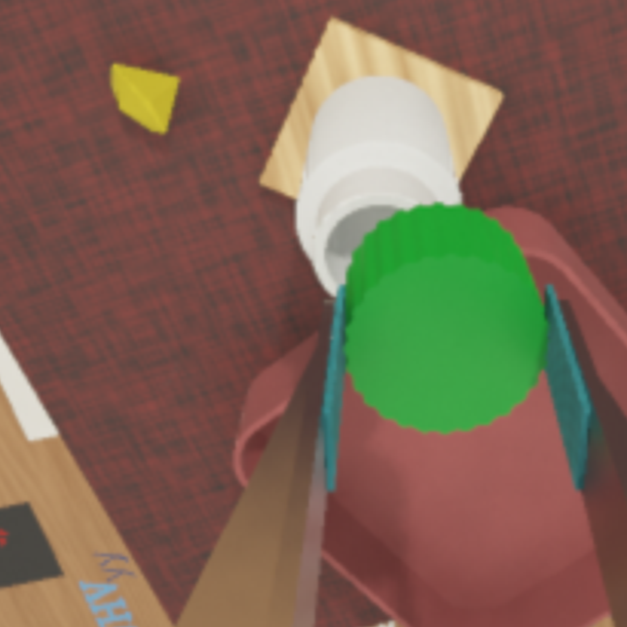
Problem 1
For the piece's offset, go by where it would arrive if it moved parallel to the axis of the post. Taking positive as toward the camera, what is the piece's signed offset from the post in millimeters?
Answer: +7 mm
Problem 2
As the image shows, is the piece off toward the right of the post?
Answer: Yes
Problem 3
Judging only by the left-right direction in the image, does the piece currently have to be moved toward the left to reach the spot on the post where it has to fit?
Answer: Yes
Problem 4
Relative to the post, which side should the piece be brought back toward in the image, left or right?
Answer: Left
